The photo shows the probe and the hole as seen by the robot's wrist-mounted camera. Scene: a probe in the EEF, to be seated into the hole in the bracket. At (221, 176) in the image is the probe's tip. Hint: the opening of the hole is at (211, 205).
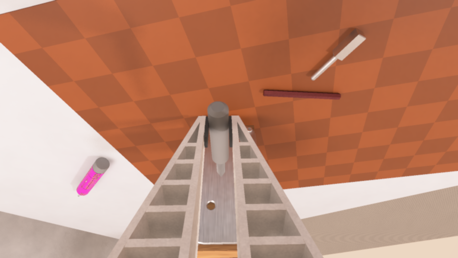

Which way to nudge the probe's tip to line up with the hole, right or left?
Left

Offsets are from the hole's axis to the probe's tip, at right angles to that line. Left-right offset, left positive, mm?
-9.1 mm

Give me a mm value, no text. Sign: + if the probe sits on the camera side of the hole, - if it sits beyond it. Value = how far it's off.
-10.3

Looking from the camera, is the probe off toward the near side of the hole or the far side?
Far side

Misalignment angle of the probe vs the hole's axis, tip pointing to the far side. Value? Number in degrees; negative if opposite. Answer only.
0

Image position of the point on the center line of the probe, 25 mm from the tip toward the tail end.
(220, 158)

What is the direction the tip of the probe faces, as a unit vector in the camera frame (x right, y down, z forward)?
[0.00, 0.57, 0.82]

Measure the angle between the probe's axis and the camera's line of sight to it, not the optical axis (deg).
26°

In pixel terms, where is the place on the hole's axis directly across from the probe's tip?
(209, 191)

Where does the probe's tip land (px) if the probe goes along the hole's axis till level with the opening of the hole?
(221, 191)
